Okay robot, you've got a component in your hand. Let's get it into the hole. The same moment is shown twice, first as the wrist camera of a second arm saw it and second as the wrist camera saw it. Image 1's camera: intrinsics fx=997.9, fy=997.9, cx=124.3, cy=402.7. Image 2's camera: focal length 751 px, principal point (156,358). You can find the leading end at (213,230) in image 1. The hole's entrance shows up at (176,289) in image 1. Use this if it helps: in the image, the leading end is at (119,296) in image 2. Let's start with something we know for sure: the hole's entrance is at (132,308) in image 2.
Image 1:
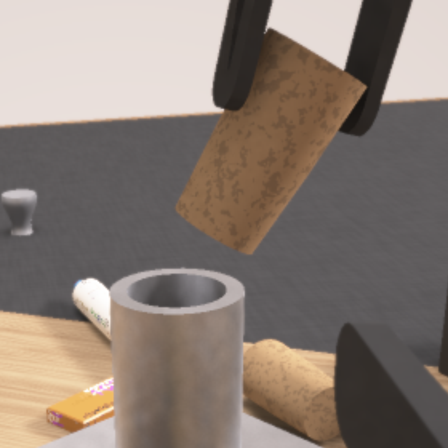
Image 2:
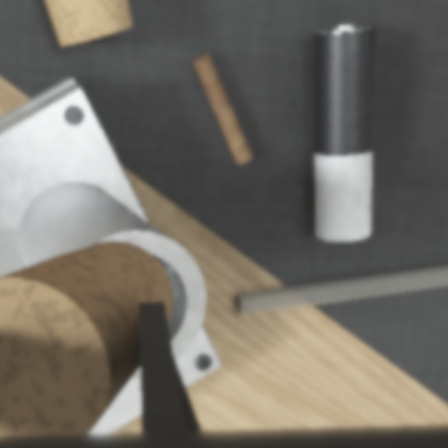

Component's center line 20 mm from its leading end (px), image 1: (260,153)
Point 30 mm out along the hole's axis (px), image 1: (175,166)
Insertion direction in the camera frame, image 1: [0.03, 0.90, 0.44]
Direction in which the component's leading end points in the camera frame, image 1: [-0.49, 0.81, 0.33]
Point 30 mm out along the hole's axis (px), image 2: (175,359)
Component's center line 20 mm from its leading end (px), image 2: (81,324)
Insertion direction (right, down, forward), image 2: [-0.28, -0.36, 0.89]
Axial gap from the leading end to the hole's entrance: 16 mm
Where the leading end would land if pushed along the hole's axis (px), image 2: (100,273)
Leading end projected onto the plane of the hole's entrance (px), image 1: (213,297)
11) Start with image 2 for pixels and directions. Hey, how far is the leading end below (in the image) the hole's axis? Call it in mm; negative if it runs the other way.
-8
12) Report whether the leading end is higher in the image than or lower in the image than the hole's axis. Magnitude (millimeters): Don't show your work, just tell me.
8 mm higher
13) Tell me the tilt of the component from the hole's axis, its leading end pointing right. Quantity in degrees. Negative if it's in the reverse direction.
31
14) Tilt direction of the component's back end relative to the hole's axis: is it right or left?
Left
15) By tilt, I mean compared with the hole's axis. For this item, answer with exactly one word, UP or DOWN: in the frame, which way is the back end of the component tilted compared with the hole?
UP
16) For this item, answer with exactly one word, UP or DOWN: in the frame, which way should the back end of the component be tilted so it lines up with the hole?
DOWN
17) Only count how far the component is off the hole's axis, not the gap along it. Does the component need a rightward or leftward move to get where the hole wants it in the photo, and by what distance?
Rightward, 7 mm
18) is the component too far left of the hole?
yes
